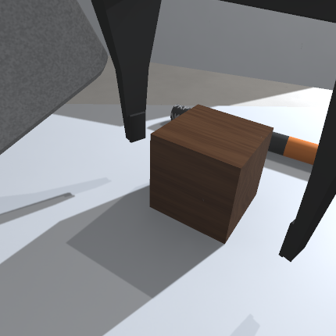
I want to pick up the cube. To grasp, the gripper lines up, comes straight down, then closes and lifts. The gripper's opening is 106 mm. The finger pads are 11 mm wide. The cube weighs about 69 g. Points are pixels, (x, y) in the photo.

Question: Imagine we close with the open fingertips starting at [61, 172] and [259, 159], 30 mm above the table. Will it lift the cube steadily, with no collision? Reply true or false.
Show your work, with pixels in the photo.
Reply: Way in: a finger hits the cube at [263, 127].
Answer: false
